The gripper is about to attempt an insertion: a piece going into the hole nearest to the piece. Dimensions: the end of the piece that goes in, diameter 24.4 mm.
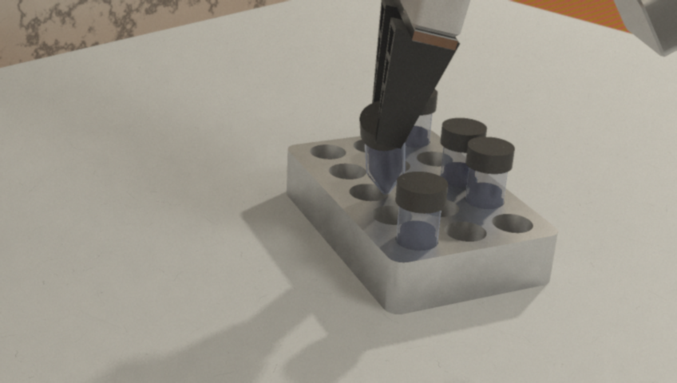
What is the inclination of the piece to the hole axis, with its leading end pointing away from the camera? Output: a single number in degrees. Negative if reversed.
25

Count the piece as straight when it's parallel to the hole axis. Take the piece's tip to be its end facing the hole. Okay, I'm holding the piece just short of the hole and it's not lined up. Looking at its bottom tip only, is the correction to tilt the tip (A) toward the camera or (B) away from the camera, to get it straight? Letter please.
A

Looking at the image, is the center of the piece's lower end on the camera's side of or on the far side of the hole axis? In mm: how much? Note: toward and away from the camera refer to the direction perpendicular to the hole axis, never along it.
far side, 0.8 mm

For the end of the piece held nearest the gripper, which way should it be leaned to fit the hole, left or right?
right

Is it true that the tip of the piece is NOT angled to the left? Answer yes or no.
yes
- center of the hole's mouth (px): (368,192)
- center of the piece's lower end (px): (386,191)
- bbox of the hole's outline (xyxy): [349, 183, 388, 201]
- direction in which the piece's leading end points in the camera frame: [0.05, 0.64, 0.77]
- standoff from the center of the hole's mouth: 1.4 mm
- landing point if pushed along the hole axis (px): (385,193)
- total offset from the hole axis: 11.0 mm
